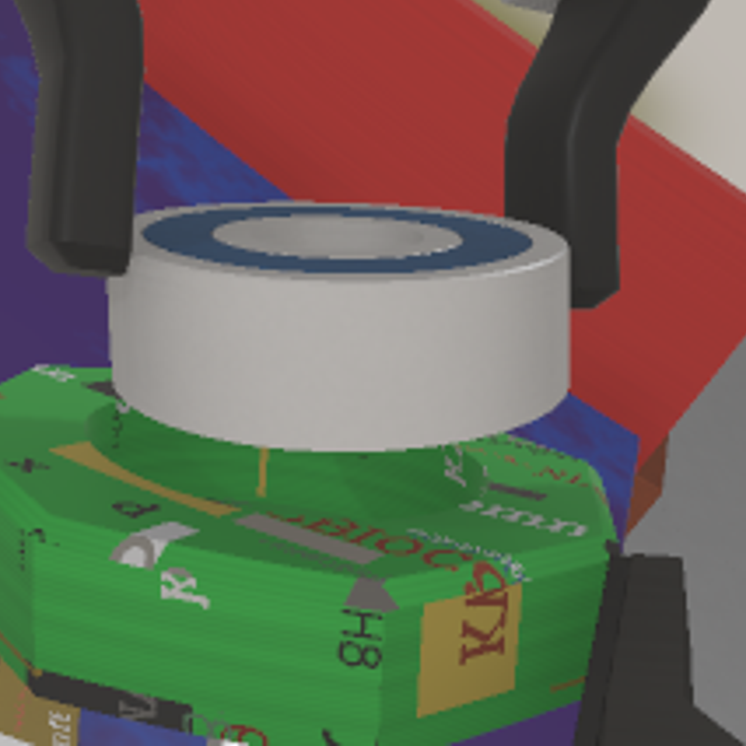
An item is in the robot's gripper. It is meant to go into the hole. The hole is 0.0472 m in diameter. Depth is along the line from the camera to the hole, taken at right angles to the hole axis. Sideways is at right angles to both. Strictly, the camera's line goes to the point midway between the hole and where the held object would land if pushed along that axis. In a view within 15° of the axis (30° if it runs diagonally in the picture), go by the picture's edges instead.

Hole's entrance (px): [286, 450]
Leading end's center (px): [340, 376]
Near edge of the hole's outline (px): [278, 514]
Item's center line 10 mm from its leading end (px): [337, 280]
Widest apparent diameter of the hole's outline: 409 px
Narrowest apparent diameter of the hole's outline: 113 px
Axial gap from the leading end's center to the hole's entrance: 13.4 mm
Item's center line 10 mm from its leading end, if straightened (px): [350, 280]
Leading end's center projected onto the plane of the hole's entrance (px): [330, 501]
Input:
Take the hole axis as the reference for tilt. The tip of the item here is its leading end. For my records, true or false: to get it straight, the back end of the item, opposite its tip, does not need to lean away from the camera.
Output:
False
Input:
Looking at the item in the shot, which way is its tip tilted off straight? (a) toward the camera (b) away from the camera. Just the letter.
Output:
b
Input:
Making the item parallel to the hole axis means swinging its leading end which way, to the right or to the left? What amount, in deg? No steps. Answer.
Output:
Left, 7°
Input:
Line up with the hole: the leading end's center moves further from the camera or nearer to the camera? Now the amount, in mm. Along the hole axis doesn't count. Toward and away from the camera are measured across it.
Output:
Further, 17.3 mm
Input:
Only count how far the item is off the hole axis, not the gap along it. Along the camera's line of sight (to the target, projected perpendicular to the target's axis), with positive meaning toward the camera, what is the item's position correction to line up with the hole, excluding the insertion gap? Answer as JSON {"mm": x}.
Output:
{"mm": -17.3}
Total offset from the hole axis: 18.0 mm
